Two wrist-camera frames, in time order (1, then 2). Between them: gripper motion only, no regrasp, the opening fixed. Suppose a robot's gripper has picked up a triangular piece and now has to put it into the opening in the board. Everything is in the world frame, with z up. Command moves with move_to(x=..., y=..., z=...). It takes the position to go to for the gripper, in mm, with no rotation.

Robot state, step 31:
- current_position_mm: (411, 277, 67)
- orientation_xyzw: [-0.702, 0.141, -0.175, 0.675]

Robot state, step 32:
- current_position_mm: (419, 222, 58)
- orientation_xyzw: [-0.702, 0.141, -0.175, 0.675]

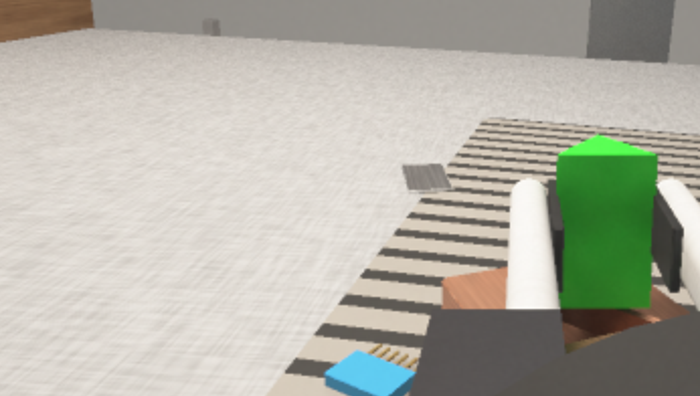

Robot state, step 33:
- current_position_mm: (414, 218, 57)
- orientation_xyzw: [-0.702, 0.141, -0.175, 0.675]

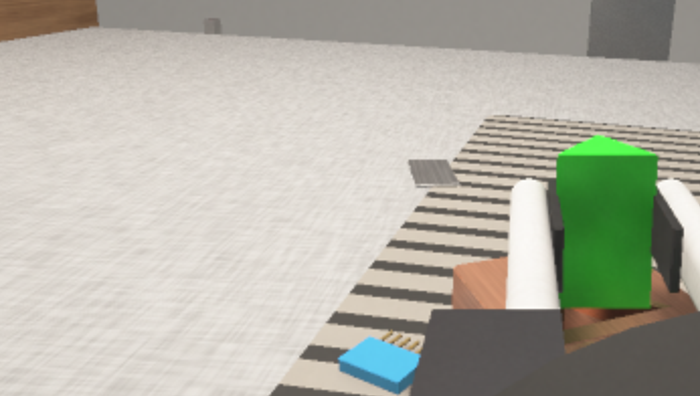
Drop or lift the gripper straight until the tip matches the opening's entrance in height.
move_to(x=414, y=218, z=56)
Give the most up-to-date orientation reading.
[-0.702, 0.141, -0.175, 0.675]
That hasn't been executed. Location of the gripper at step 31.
(411, 277, 67)
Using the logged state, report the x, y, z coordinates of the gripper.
(414, 218, 57)
